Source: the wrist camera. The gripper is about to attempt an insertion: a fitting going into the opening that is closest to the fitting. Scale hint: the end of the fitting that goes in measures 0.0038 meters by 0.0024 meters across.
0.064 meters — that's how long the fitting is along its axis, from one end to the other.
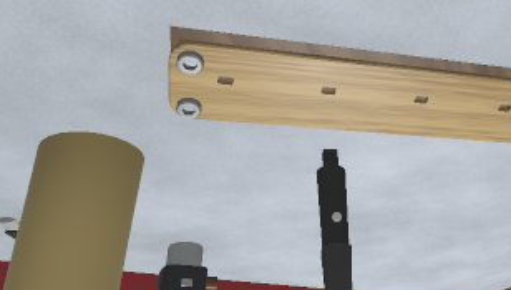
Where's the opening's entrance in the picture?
[328, 90]

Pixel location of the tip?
[329, 151]

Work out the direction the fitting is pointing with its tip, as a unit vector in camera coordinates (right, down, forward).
[-0.11, -0.81, 0.57]

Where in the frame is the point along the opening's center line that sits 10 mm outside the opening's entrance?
[331, 115]

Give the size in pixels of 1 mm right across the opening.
3.5

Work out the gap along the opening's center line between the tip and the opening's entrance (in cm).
2.36

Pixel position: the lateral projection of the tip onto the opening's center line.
[335, 153]

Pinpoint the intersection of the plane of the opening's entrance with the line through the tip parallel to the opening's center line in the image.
[323, 88]

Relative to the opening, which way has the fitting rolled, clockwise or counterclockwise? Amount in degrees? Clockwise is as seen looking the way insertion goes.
Can't tell exactly from this view: probably between 34.0° clockwise and 7.0° counterclockwise. A closer look or another angle would help.

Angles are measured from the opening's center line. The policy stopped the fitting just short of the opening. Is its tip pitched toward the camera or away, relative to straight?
Its tip is pitched toward the camera.

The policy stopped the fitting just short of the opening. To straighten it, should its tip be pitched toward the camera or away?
Its tip should be pitched away from the camera.

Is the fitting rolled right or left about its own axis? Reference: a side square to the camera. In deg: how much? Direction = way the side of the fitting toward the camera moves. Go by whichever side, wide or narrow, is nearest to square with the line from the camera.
Unclear from this view: probably between 5.0° right and 46.0° right. A closer look or another angle would help.

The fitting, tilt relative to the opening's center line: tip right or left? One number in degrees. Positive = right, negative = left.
1.9

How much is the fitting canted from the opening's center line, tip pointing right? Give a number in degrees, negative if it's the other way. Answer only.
1.9

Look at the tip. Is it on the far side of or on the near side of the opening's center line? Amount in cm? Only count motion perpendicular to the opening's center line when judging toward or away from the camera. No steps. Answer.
0.10 cm to the near side

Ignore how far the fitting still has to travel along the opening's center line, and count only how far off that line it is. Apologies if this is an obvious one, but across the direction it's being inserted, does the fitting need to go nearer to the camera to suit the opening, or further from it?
further

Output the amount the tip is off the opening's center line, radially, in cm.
0.18
